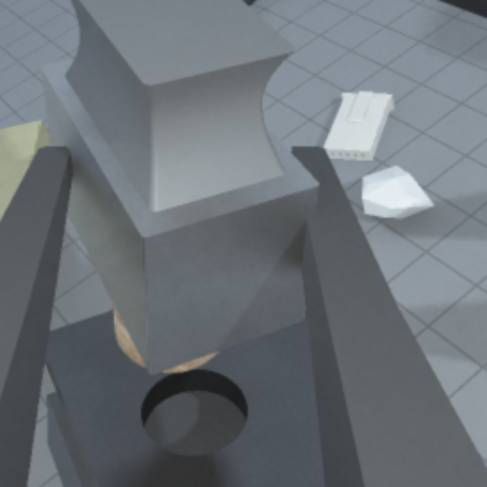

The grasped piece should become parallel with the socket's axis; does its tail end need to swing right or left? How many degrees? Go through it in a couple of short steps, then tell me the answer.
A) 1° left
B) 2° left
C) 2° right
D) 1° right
Tip at [171, 329]
50 mm back along its center line: [166, 122]
If it were straight, that would be at [155, 115]
The difference has a component of 10.4 px right
At about 6.06 px/mm, that's 10.4 / 6.06 = 1.7 mm
Its tail end leans asin(1.7 / 50) = 2° that way, so its tip points left
So: B
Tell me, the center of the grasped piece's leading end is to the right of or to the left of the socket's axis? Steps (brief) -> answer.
Tip at [171, 329], socket at [194, 410]
Gap along the axis ≈ 24.3 mm
Pushed straight in, it lands at [178, 410]
Its miss has a component of 16.3 px left
Scale that way ≈ 4.65 px/mm
Offset = 16.3 / 4.65 = 3.5 mm
So: left
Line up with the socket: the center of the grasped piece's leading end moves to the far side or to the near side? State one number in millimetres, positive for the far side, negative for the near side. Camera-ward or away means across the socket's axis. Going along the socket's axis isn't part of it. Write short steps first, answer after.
Tip at [171, 329], socket at [194, 410]
Gap along the axis ≈ 24.3 mm
Pushed straight in, it lands at [178, 410]
Its miss has a component of 1.3 px to the far side
Scale that way ≈ 3.76 px/mm
Offset = 1.3 / 3.76 = 0.3 mm
So: -0.3
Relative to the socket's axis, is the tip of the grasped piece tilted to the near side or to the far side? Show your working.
Tip at [171, 329]
50 mm back along its center line: [166, 122]
If it were straight, that would be at [155, 115]
The difference has a component of 7.3 px to the near side
At about 3.16 px/mm, that's 7.3 / 3.16 = 2.3 mm
Its tail end leans asin(2.3 / 50) = 3° that way, so its tip points to the far side
So: far side
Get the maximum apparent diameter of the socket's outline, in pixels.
107 px
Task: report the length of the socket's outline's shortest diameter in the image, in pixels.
86 px
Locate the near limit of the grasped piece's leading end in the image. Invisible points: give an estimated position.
[174, 372]
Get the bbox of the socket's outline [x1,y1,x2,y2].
[140, 369, 247, 455]
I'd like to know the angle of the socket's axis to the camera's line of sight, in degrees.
39°
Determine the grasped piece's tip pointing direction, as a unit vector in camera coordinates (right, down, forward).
[0.00, 0.80, 0.59]
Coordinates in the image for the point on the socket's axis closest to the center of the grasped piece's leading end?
[189, 329]
